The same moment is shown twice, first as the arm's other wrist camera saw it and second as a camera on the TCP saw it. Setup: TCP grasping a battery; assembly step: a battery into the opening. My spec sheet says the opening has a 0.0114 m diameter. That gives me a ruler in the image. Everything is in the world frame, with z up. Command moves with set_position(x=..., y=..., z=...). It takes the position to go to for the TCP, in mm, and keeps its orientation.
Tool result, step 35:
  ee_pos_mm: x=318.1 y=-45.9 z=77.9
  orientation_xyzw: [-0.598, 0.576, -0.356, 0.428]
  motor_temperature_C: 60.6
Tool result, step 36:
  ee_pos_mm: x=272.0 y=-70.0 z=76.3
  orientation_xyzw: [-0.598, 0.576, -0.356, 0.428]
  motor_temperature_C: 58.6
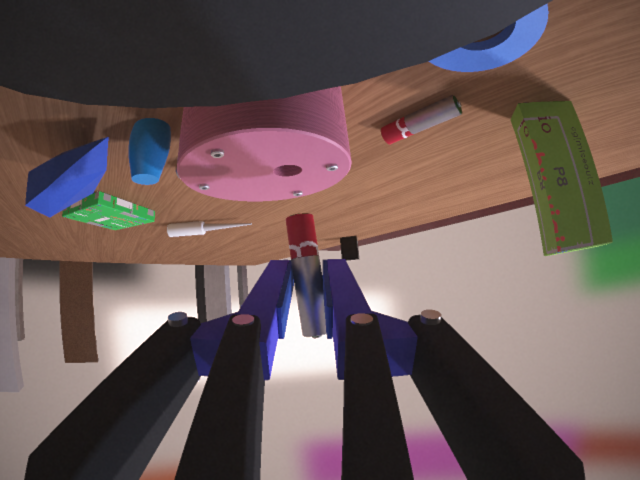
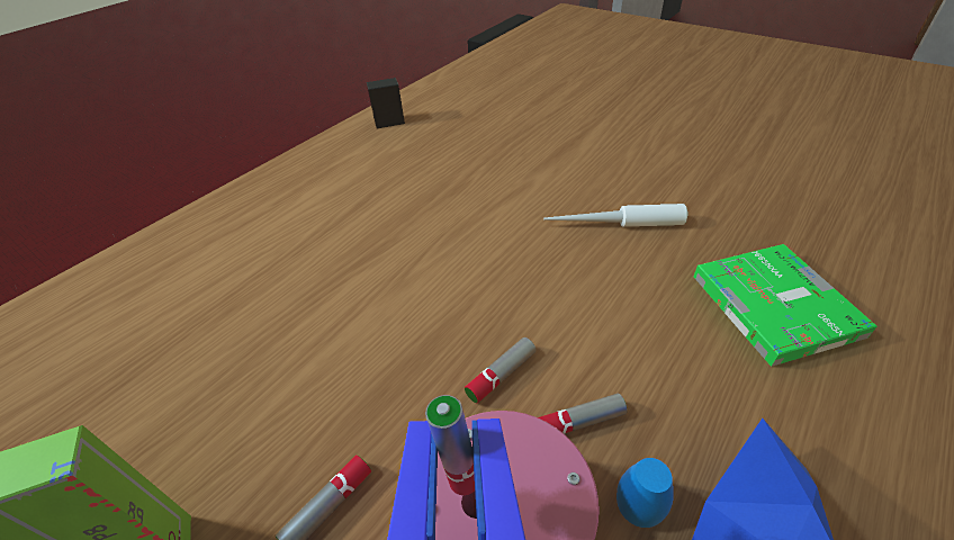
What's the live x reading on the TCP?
272.0
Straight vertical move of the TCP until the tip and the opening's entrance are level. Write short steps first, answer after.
Now at x=272.0 y=-70.0 z=76.3
Move by x=0.0 y=0.0 z=-18.8
x: 272.0 + 0.0 = 272.0
y: -70.0 + 0.0 = -70.0
z: 76.3 - 18.8 = 57.5
=> set_position(x=272.0, y=-70.0, z=57.5)
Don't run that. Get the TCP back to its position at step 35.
set_position(x=318.1, y=-45.9, z=77.9)
